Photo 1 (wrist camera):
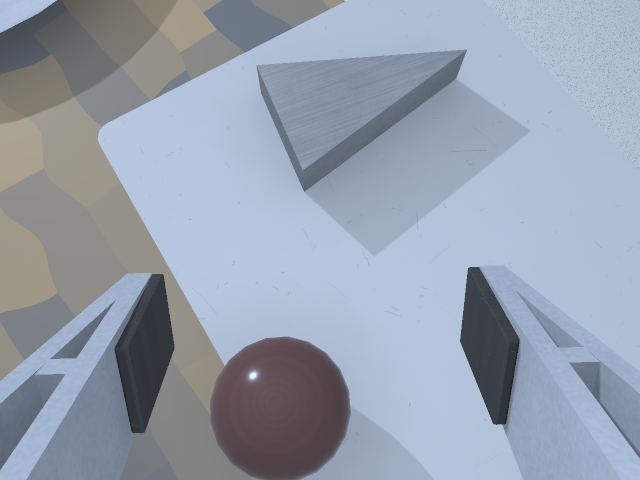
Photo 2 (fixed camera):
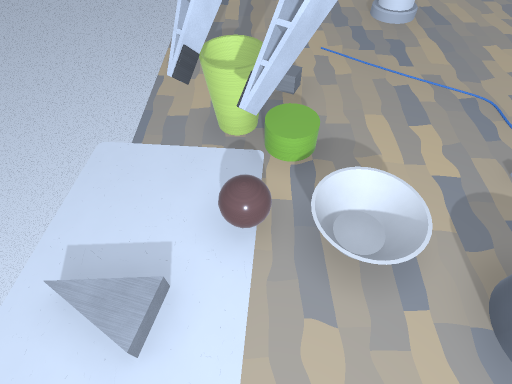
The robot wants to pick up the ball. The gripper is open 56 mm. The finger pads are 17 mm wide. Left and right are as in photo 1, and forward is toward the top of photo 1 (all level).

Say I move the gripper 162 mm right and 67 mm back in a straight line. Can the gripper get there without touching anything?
Yes
